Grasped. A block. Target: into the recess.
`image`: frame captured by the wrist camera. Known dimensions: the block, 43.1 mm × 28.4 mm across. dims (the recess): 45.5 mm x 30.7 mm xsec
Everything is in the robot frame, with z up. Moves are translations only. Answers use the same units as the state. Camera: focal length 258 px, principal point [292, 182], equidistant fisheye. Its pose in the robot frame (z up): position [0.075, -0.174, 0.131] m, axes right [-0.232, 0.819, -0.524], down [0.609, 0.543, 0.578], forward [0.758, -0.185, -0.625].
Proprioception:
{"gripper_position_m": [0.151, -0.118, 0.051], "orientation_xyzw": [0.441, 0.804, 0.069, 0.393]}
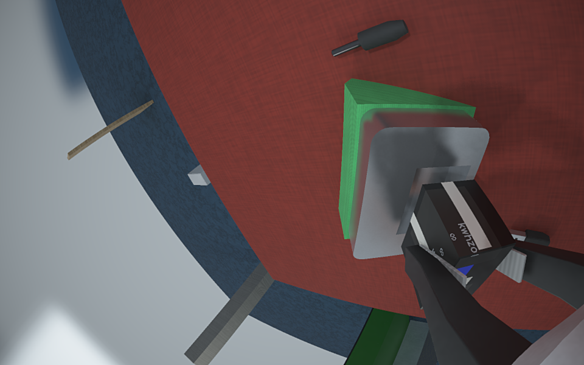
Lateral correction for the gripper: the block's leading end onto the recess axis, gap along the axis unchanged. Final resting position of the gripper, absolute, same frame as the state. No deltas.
[0.150, -0.117, 0.050]

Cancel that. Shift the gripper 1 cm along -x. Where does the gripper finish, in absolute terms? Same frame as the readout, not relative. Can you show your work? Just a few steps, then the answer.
Now at [0.151, -0.118, 0.051]
Move by [-0.010, 0.000, 0.000]
x: 0.151 - 0.010 = 0.141
y: -0.118 + 0.000 = -0.118
z: 0.051 + 0.000 = 0.051
So: [0.141, -0.118, 0.051]

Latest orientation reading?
[0.441, 0.804, 0.069, 0.393]
